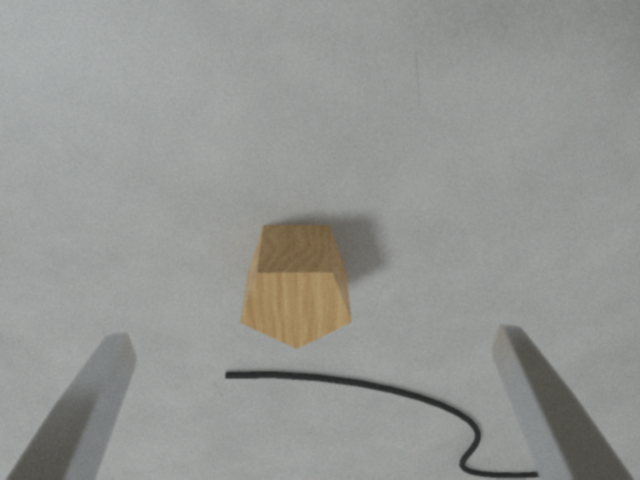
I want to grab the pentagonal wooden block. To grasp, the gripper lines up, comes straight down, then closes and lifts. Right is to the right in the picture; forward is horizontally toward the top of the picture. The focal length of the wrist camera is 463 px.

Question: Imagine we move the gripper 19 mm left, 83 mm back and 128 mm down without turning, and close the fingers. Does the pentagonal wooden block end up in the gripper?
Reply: Yes.

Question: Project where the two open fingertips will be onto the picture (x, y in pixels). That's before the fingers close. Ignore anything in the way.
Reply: (204, 263) and (351, 260)

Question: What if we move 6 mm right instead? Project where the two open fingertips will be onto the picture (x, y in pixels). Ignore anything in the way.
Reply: (158, 344) and (520, 336)

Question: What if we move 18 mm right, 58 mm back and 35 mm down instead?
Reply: (252, 374) and (477, 369)

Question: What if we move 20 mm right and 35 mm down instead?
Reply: (242, 246) and (526, 241)

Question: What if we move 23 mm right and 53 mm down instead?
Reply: (255, 211) and (511, 207)
